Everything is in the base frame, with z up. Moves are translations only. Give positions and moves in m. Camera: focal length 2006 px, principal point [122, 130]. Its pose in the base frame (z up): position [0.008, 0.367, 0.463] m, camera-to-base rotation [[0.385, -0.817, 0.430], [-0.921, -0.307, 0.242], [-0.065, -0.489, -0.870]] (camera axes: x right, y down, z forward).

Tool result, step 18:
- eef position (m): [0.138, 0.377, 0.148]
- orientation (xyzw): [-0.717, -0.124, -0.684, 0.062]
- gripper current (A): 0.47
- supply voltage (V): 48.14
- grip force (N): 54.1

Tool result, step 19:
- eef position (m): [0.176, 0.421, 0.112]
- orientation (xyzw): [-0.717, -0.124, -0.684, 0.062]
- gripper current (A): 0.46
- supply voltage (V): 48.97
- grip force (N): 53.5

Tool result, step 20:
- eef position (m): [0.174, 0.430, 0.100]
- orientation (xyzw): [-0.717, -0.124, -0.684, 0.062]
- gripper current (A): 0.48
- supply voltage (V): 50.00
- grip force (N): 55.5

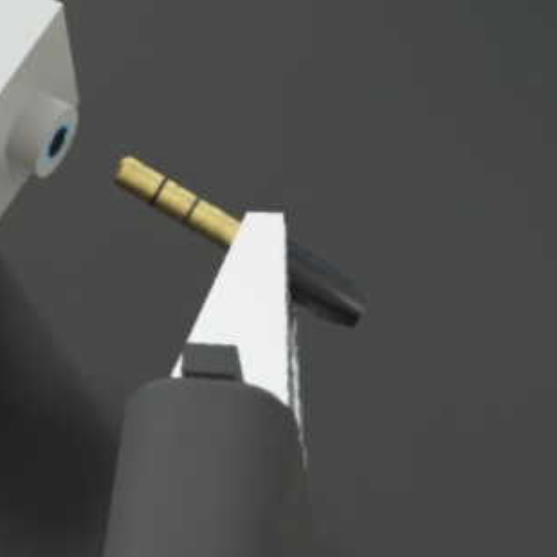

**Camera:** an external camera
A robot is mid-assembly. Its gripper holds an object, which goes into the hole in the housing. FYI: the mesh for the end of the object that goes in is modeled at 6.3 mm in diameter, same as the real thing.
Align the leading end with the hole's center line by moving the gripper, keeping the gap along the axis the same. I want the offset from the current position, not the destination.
[-0.003, 0.000, 0.004]
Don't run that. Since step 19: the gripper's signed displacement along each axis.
[-0.002, 0.009, -0.012]
